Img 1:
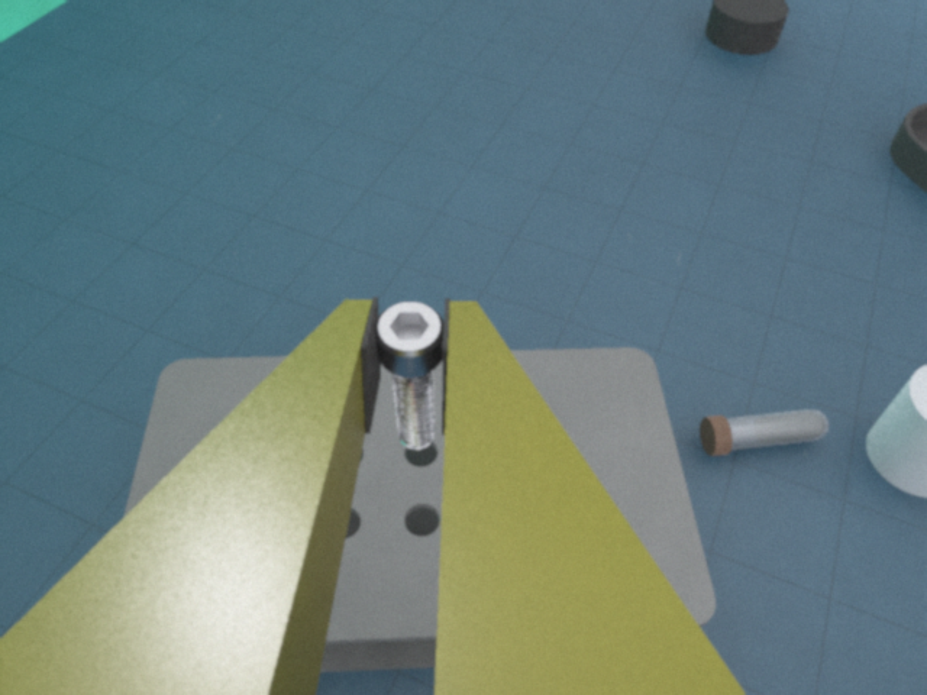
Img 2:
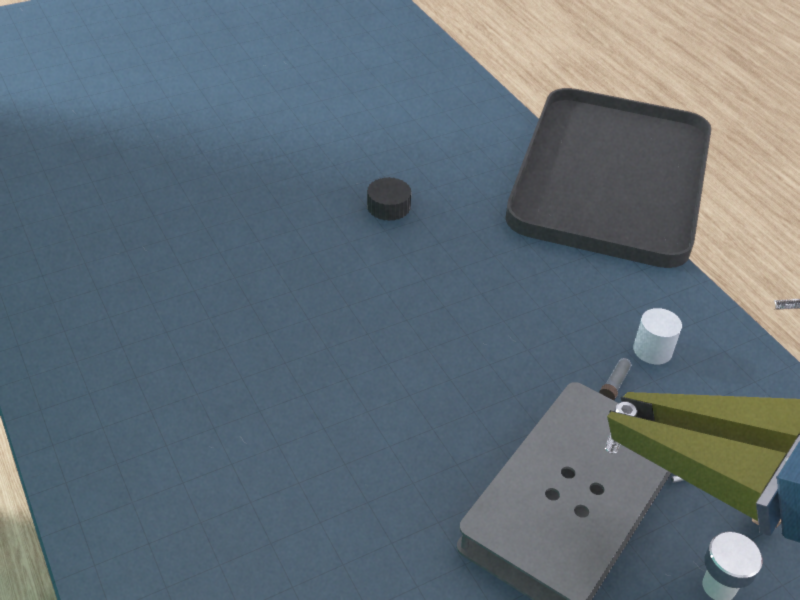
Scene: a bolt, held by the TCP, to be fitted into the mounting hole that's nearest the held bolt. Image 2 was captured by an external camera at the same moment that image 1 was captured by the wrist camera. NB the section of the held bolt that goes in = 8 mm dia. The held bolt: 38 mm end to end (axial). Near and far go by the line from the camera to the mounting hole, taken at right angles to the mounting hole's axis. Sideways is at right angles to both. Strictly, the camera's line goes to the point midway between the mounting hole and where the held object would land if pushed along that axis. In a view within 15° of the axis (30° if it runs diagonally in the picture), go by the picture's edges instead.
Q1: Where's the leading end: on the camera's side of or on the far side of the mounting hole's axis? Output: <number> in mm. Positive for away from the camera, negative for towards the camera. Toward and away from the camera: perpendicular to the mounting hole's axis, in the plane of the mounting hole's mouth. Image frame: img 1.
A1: -1.2
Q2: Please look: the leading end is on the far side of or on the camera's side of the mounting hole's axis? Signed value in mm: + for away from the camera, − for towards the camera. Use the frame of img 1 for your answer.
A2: -1.2
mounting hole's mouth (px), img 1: [422, 519]
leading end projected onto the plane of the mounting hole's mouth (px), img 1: [421, 524]
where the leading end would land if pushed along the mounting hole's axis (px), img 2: [598, 489]
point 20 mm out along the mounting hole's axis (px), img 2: [602, 469]
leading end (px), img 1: [416, 434]
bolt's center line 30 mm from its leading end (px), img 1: [411, 352]
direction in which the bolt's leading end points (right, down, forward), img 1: [-0.01, 0.59, 0.81]
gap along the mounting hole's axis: 42.8 mm
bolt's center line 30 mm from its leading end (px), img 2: [623, 418]
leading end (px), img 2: [611, 448]
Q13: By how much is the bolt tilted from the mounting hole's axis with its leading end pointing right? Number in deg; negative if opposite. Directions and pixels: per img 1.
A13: 0.3
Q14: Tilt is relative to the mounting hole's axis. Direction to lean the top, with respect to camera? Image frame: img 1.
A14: Away from the camera.
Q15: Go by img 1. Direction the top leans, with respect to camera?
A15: Toward the camera.
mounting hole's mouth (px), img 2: [596, 488]
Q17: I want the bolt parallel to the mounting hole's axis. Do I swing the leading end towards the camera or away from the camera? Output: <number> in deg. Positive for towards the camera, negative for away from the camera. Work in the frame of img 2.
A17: 0.9
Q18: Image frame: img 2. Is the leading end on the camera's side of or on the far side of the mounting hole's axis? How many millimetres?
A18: camera's side, 0.3 mm
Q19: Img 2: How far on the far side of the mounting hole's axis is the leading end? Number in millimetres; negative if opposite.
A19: -0.3
